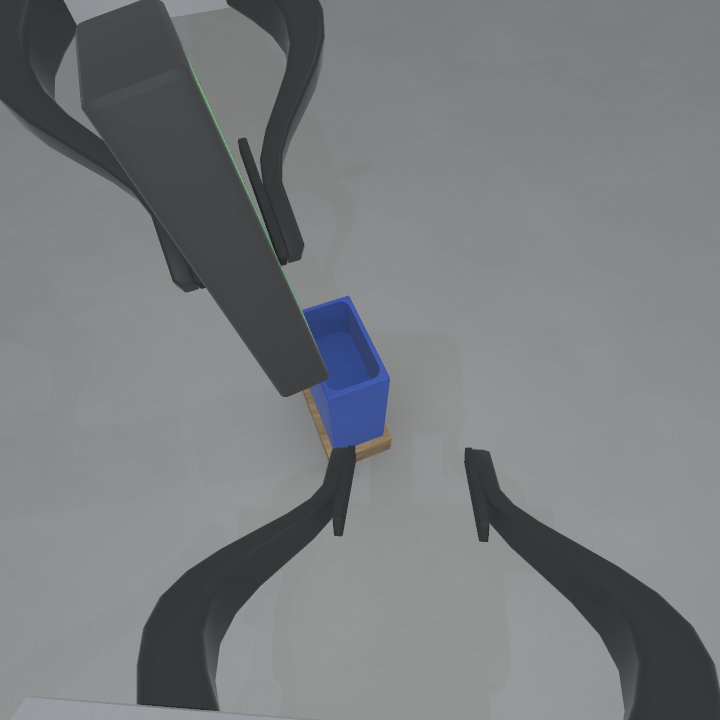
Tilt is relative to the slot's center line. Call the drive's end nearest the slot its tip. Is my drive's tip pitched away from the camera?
No.

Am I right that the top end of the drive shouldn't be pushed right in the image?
No

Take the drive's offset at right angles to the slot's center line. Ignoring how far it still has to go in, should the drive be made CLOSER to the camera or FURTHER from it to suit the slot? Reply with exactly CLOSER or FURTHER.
FURTHER

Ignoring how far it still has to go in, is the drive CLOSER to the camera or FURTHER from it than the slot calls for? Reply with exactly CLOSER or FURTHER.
CLOSER

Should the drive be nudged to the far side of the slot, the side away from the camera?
Yes

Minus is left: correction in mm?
15.0 mm
